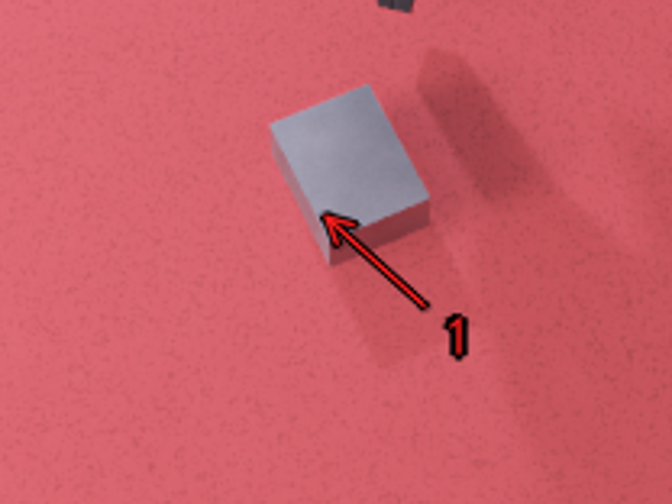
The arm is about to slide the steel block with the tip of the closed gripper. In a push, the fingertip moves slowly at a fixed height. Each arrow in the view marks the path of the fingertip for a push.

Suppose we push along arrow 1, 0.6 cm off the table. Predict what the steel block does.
It slides, and turns clockwise by about 30° (seen from above).
